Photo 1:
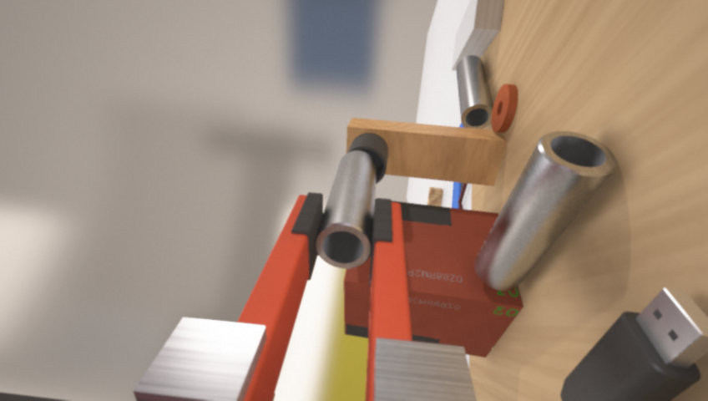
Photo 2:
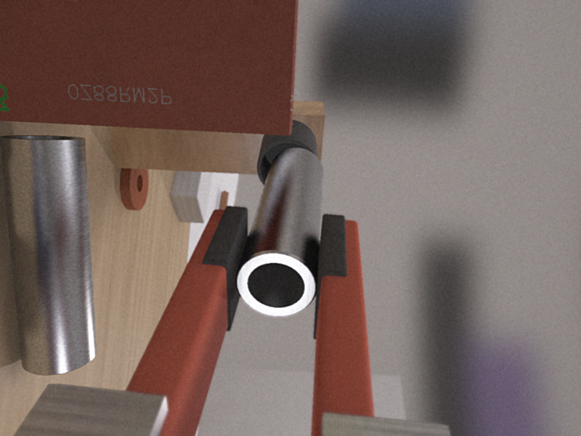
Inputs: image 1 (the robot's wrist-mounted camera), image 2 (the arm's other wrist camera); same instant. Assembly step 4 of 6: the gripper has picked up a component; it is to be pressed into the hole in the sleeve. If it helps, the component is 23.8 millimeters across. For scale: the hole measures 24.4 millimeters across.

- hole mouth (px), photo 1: (364, 167)
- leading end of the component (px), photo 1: (357, 168)
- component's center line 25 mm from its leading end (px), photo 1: (354, 187)
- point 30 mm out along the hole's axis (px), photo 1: (357, 188)
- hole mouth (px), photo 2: (287, 168)
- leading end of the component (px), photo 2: (296, 173)
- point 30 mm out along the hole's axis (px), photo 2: (285, 200)
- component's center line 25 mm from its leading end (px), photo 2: (291, 200)
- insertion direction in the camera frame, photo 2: [0.02, -0.51, 0.86]
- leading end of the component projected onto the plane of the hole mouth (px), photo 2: (296, 169)
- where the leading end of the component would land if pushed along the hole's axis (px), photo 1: (358, 166)

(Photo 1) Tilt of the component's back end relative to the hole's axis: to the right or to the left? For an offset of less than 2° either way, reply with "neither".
right

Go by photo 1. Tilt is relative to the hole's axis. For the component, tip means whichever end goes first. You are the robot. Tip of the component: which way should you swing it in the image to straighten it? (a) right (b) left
a

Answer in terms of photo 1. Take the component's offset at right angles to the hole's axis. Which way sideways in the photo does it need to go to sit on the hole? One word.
right

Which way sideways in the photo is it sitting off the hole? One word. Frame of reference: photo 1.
left

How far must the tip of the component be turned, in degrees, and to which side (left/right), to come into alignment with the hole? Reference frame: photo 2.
4 degrees, left

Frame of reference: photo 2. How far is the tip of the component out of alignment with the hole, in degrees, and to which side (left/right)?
4 degrees, right

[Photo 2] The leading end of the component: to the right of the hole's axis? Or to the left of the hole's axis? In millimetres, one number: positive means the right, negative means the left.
4

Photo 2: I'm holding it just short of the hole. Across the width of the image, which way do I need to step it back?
To the left.
